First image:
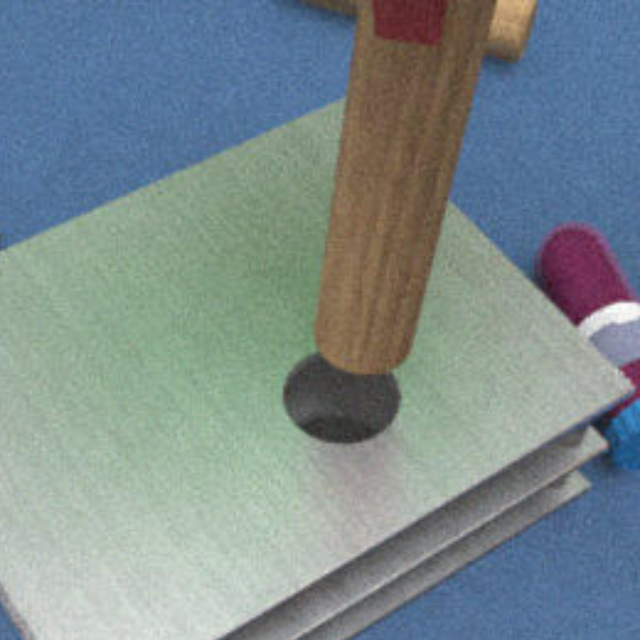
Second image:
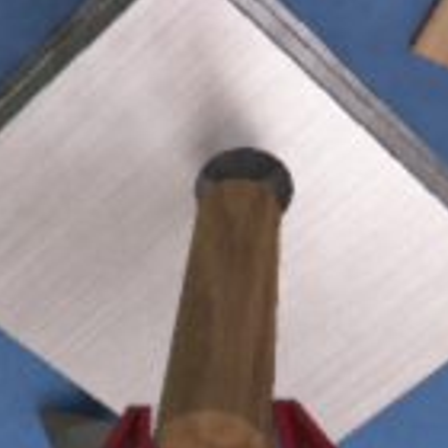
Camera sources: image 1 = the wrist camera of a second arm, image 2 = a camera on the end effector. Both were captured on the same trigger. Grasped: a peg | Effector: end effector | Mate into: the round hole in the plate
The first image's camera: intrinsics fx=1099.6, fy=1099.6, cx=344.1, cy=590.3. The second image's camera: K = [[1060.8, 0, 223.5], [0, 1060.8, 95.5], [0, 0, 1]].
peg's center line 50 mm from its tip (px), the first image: (414, 70)
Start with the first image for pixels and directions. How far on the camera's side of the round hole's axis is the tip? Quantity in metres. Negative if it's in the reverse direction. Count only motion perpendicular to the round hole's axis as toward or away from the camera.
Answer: -0.0015
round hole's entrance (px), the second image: (244, 191)
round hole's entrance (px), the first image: (341, 395)
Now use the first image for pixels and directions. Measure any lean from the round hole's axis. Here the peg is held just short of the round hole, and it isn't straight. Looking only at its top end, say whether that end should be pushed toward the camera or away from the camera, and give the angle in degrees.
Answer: Toward the camera, 6°
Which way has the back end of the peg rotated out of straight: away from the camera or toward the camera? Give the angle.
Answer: Away from the camera, 6°
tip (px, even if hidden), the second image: (239, 212)
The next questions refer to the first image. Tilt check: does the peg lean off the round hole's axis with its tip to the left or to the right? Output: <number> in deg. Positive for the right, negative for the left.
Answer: -4
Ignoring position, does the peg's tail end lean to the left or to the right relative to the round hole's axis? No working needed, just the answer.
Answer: right
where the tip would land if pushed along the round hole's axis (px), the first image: (357, 389)
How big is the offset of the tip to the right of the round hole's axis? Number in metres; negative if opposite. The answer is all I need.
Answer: 0.0028
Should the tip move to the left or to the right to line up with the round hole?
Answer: left
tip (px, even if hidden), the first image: (361, 343)
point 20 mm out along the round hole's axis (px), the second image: (250, 243)
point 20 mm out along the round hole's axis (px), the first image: (347, 320)
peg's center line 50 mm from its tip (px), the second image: (221, 364)
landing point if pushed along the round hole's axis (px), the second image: (235, 180)
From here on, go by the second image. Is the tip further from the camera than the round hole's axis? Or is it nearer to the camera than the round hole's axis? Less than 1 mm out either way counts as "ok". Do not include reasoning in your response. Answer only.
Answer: nearer
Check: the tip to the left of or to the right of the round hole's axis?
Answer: left
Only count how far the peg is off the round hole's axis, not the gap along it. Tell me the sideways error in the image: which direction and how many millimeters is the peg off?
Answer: Left, 1.5 mm
